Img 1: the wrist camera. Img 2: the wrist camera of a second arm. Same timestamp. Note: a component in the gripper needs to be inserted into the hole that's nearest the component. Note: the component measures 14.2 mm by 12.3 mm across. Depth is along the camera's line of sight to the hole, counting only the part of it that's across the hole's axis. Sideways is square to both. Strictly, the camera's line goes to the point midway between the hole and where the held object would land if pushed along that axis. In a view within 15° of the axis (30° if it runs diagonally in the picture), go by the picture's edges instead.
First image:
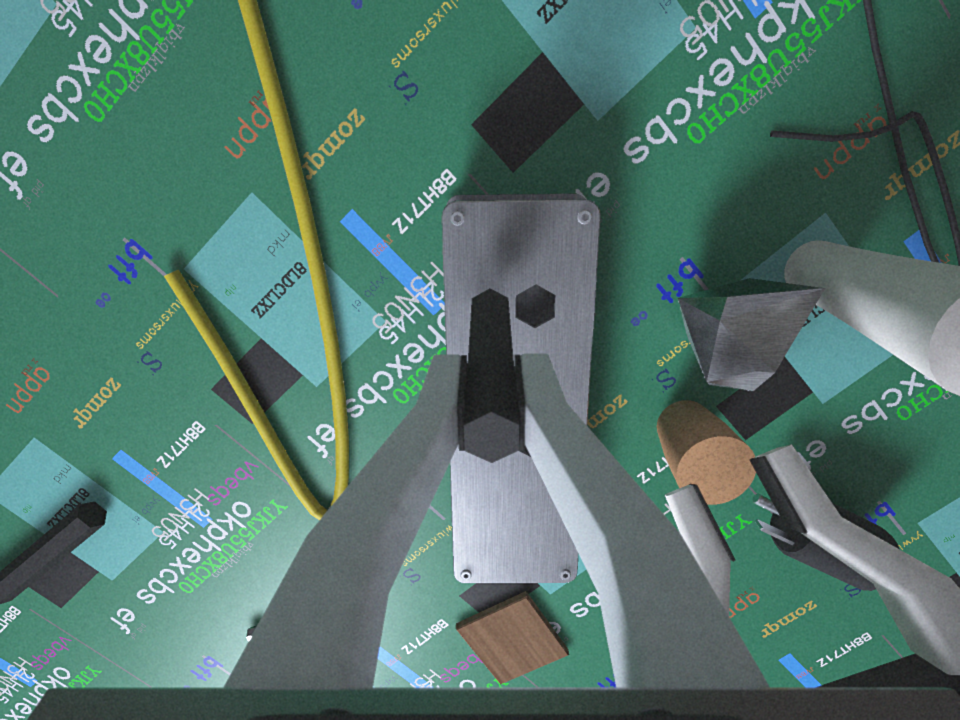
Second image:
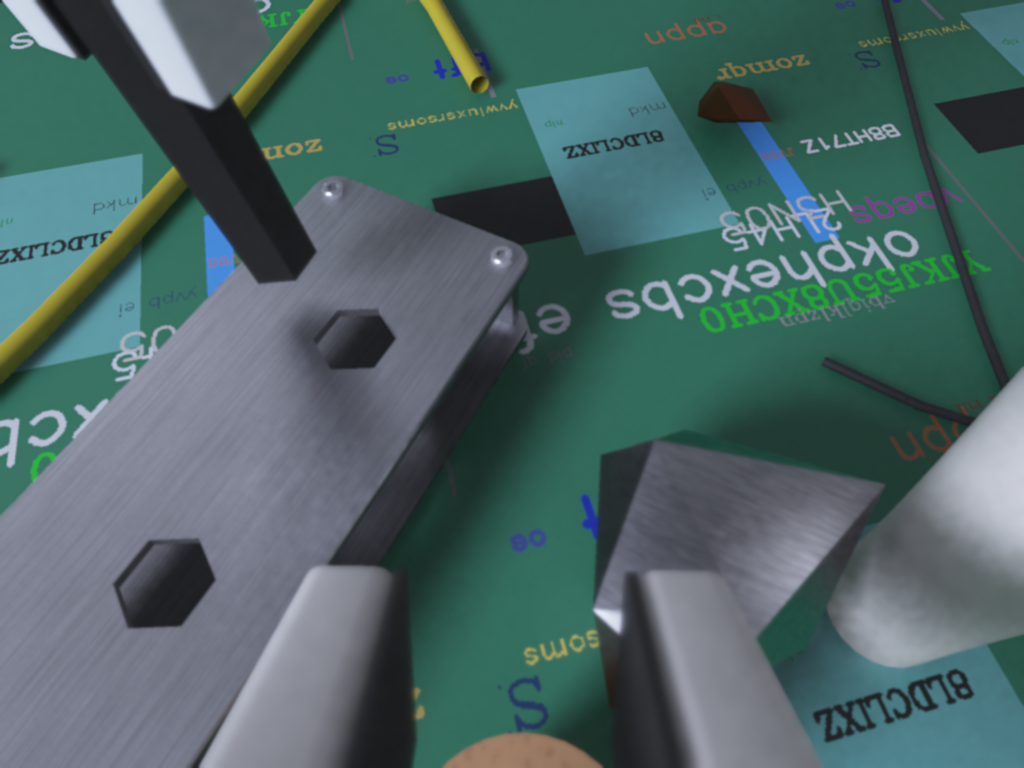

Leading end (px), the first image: [490, 307]
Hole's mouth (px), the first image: [535, 306]
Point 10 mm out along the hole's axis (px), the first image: [537, 314]
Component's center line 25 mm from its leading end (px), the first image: [490, 341]
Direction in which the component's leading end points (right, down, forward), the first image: [0.01, -0.48, 0.88]
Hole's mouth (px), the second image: [355, 338]
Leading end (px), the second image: [280, 254]
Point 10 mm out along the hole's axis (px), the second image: [344, 306]
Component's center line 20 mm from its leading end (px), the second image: [235, 183]
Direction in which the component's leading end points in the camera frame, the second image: [0.07, 0.42, 0.90]
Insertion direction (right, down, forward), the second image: [0.01, 0.52, 0.85]
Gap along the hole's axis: 12.4 mm
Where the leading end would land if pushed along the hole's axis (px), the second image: [297, 296]
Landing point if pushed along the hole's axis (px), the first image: [489, 298]
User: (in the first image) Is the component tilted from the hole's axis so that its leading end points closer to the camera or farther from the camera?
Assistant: Closer
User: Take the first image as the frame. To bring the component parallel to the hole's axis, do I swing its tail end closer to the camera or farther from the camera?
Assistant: Closer
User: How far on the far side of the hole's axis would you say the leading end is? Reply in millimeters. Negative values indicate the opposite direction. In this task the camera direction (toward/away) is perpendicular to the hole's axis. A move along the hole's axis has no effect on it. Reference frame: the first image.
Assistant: -6.1
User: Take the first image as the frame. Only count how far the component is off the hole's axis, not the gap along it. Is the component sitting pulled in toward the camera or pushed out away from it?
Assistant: Pulled in toward the camera, 6.1 mm.
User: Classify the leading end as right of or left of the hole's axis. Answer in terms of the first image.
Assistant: Left
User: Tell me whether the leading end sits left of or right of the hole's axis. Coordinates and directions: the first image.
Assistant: Left
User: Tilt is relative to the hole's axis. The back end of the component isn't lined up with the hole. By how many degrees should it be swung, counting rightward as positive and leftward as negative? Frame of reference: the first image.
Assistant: +2°
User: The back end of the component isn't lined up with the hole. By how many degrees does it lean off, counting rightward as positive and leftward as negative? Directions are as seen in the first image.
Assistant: -2°
